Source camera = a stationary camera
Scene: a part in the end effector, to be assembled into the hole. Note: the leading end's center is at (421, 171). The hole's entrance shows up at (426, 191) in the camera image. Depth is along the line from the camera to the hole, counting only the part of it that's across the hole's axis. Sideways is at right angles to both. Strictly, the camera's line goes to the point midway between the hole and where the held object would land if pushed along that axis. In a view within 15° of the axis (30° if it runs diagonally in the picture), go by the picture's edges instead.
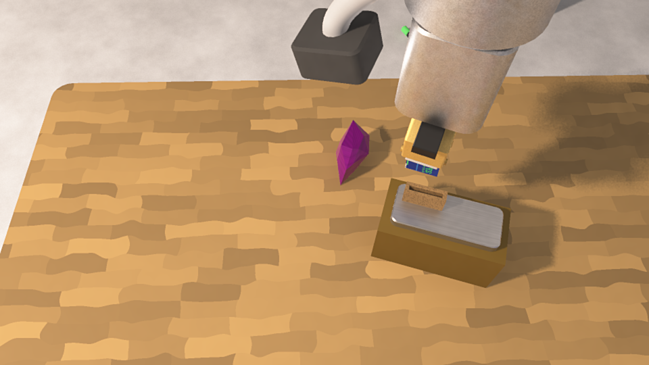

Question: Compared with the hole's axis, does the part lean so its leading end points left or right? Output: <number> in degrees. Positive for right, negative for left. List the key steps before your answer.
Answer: Leading end at (421, 171)
10 mm back along its center line: (423, 163)
If it were straight, that would be at (423, 163)
The difference has a component of 0.9 px left
At about 1.42 px/mm, that's 0.9 / 1.42 = 0.6 mm
Its upper end leans asin(0.6 / 10) = 3° that way, so its leading end points right
Answer: 3
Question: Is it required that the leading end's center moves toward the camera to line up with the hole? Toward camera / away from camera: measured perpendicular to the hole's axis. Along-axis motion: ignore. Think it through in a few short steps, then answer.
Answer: Leading end at (421, 171), hole at (426, 191)
Gap along the axis ≈ 14.5 mm
Pushed straight in, it lands at (417, 181)
Its miss has a component of 6.1 px away from the camera
Scale that way ≈ 1.1 px/mm
Offset = 6.1 / 1.1 = 5.5 mm
Answer: Yes
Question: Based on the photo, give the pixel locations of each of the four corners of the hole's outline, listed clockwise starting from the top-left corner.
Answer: (410, 185), (443, 193), (442, 197), (409, 189)
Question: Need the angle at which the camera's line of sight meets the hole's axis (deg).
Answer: 34
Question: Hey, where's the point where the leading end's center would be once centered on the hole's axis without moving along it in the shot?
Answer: (430, 181)
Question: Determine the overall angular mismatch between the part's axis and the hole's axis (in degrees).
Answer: 4
